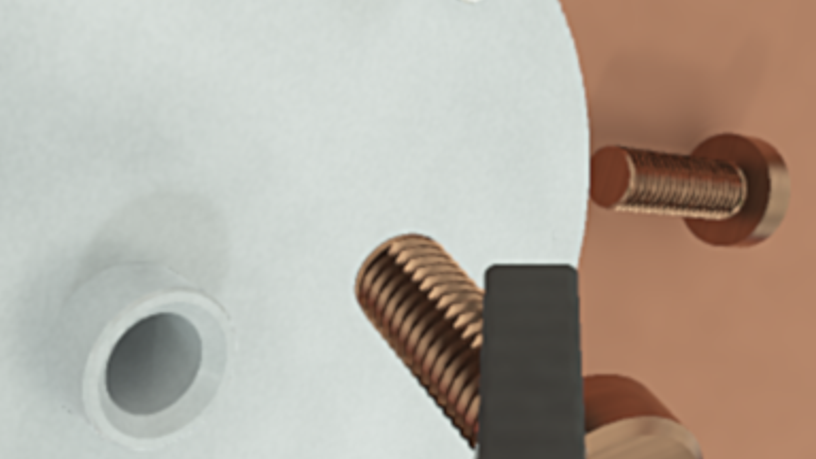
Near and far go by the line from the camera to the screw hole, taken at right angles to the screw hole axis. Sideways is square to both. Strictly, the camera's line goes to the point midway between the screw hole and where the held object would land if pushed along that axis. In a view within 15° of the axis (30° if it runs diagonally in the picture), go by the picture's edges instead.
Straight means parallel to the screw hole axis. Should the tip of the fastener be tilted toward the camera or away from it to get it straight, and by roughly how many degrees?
Toward the camera, 6°
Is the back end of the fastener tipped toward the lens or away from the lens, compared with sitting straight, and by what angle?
Toward the lens, 6°
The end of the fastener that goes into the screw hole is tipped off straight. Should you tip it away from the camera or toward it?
toward
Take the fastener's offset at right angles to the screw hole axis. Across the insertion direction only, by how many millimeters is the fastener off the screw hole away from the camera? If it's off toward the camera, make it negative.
+5.8 mm
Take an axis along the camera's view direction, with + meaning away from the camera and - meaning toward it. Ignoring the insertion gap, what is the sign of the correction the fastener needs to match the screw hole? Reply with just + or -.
-
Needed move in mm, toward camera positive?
5.8 mm
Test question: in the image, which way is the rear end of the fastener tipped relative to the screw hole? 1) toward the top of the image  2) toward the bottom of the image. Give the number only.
2
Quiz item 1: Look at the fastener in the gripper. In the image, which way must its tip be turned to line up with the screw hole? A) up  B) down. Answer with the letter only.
B
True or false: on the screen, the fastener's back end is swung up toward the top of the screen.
False
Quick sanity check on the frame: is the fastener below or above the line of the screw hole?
Above
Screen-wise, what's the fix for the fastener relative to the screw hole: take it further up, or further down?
Take it further down on the screen.
